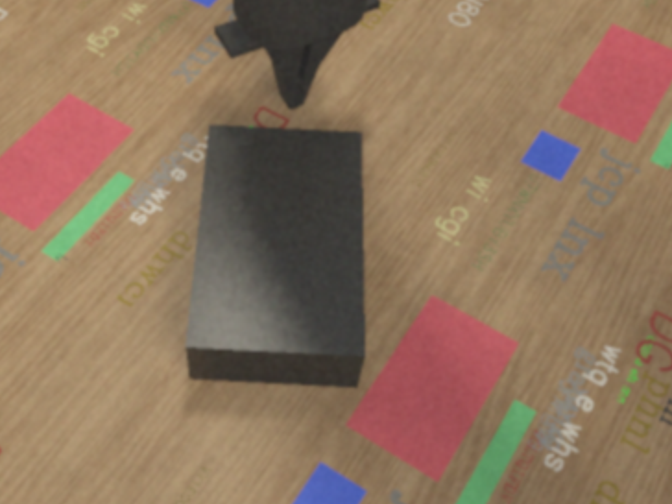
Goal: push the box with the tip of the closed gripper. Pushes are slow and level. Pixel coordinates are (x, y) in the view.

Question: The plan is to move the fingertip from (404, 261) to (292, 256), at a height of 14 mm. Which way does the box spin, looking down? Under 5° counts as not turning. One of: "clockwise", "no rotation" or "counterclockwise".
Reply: no rotation
